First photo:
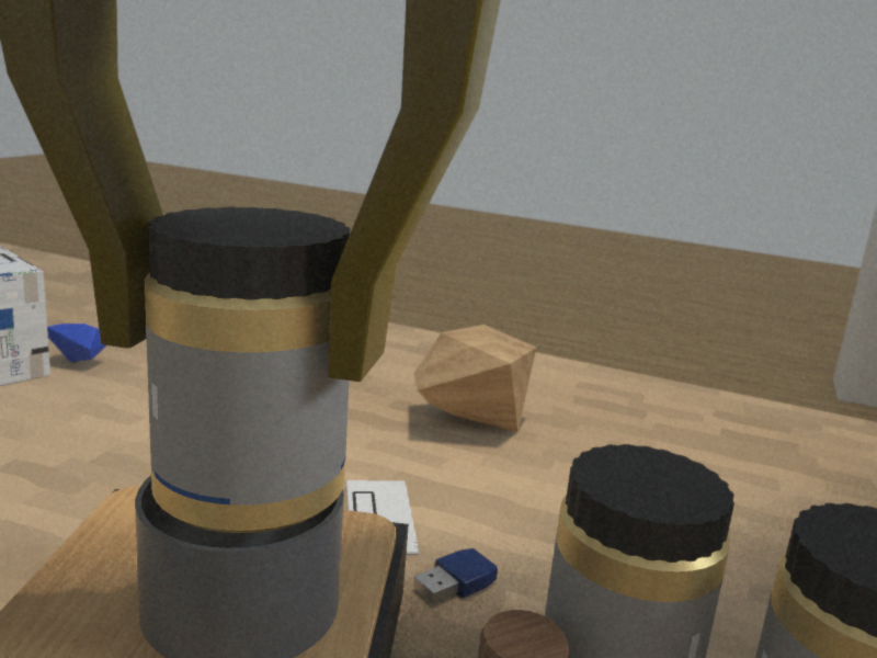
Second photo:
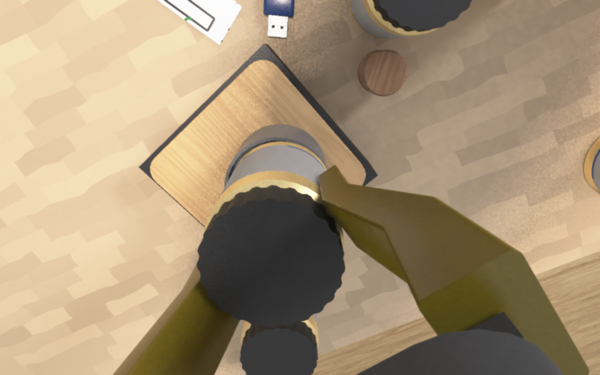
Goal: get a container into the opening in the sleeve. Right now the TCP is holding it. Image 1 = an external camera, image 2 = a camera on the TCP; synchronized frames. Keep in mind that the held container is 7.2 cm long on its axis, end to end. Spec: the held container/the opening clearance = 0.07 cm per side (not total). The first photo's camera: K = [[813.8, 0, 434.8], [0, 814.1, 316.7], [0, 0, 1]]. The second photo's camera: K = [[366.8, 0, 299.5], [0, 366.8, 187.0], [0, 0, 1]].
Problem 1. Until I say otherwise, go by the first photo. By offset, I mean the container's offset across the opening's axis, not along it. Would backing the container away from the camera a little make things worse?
No

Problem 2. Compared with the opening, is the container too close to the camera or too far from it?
Too close

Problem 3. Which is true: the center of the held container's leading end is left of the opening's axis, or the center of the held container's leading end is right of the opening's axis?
Right
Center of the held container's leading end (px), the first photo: [250, 485]
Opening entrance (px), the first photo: [242, 492]
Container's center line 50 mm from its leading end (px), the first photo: [251, 310]
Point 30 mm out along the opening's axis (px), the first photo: [243, 392]
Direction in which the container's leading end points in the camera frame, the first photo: [-0.07, 0.95, 0.30]
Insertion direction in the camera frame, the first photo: [-0.08, 0.95, 0.31]
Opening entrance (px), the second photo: [277, 190]
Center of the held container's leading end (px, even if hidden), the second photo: [281, 189]
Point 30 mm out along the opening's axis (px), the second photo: [274, 213]
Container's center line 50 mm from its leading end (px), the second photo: [275, 235]
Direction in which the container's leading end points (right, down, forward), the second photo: [0.00, -0.35, 0.94]
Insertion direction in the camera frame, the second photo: [-0.01, -0.35, 0.94]
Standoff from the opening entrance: 3 mm
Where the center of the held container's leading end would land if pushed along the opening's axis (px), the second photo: [281, 187]
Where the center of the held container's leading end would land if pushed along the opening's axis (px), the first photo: [250, 494]
